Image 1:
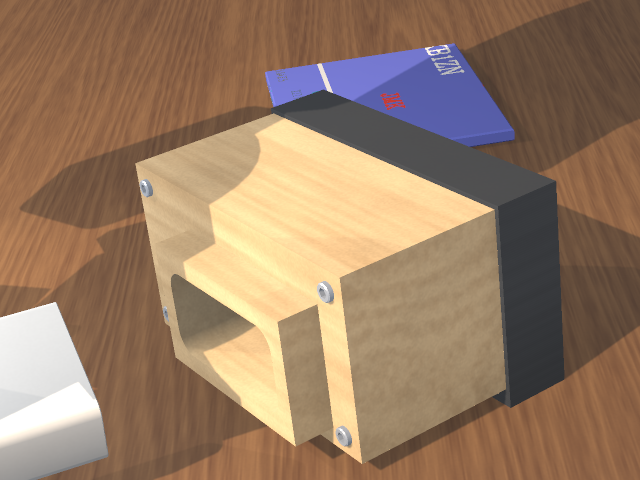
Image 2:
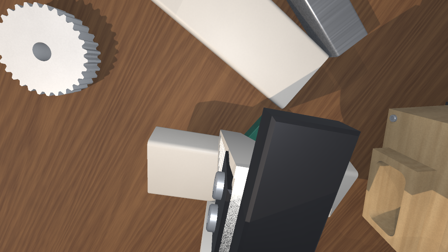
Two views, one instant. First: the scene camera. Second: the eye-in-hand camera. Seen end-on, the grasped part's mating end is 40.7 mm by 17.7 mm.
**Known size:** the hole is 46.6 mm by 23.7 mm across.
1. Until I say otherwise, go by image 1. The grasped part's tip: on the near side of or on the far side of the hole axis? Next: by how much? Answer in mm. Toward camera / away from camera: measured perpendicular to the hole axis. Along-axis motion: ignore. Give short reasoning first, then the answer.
Image 1: tip at [81, 377], hole at [222, 341]
Image 2: tip at [336, 187], hole at [384, 197]
Let g be the gap along the axis, d the offset away from image 1's camera, and s the offset downward in image 1
s ≈ -5.6 mm
In image 1 it looks 34.3 mm out along the axis: 0.92 g + 0.39 d = 34.3
In image 2 it looks -8.2 mm across the axis (down is positive): -1.0 d - 0.1 s = -8.2
Solving: g = 33.6 mm, d = 8.8 mm
So: 8.8 mm to the far side
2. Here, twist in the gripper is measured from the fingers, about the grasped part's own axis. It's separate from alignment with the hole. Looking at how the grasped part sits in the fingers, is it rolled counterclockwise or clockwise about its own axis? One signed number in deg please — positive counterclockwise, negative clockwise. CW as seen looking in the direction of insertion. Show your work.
Across its tip, its midline runs from [59, 323] to [105, 435]
Square in the fingers, that would run from [62, 340] to [102, 418]
So it's rolled about 15° clockwise
So: -15
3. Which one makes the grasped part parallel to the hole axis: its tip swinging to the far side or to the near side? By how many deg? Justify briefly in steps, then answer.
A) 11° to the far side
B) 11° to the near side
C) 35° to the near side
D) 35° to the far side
If it were straight, the grasped part would be seen about 73° from end-on
It's seen about 84° from end-on
Its tail end leans 84 - 73 = 11° to the far side, so its tip points to the near side
So: A
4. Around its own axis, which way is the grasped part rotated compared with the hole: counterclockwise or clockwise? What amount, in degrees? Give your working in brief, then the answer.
Across its tip, its midline runs from [59, 323] to [105, 435]
Matched to the hole, that would run from [62, 340] to [102, 418]
So it's rolled about 15° clockwise
So: 15° clockwise
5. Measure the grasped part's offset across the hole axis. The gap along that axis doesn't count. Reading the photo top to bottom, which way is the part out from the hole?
Toward the top
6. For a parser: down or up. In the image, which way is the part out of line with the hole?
up
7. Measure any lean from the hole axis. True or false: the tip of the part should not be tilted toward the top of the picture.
False
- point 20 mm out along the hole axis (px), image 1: [151, 372]
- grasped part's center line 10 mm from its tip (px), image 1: [40, 389]
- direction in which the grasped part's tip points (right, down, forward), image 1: [0.92, -0.26, 0.29]
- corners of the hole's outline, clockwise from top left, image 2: [377, 158], [407, 175], [393, 240], [367, 215]
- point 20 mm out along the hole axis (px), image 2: [355, 199]
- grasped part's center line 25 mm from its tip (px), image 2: [299, 182]
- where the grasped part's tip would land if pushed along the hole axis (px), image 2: [387, 184]
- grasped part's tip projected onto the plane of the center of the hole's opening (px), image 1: [200, 325]
